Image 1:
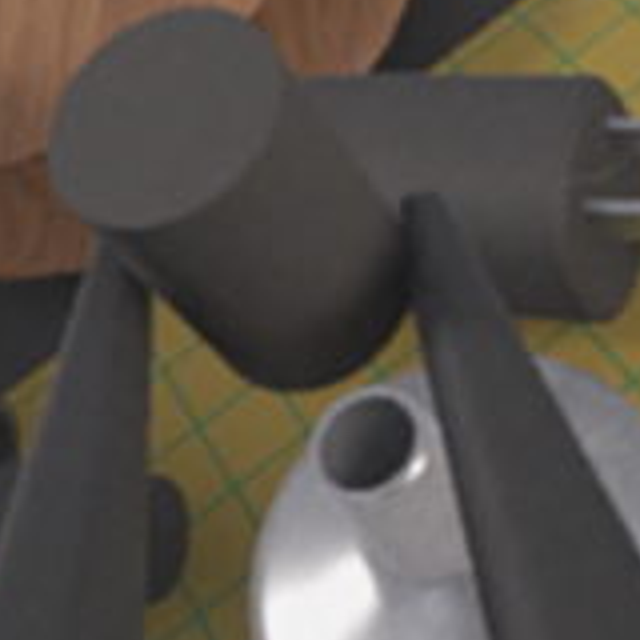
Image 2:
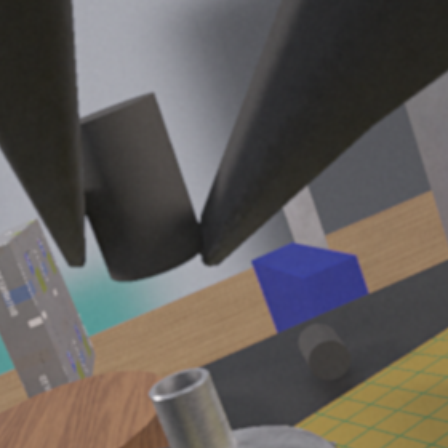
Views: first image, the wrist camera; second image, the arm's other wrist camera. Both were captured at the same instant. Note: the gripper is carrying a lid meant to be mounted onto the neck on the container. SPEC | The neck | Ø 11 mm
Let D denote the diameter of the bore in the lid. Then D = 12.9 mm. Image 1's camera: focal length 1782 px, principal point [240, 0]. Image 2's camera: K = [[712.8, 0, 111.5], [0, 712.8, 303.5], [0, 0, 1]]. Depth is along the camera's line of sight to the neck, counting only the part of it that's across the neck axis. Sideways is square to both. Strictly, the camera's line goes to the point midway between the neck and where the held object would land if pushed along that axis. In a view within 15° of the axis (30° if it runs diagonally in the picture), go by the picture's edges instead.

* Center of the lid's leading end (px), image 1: [311, 290]
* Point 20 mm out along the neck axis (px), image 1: [264, 316]
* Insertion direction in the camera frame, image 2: [0.37, 0.91, 0.19]
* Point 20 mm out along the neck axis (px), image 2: [135, 276]
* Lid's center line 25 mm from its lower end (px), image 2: [104, 115]
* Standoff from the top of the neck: 21.0 mm
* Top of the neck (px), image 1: [367, 442]
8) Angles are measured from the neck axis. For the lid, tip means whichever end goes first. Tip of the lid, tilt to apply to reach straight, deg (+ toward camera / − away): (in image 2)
6°
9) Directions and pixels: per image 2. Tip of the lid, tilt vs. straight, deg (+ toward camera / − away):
-6°
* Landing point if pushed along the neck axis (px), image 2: [202, 373]
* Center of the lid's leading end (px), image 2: [157, 260]
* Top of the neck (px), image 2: [178, 382]
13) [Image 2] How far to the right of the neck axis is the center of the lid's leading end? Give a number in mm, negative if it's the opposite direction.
4.4
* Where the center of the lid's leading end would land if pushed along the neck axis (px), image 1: [416, 426]
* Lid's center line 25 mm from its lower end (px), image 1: [165, 117]
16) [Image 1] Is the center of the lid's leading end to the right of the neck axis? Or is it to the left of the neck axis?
Right
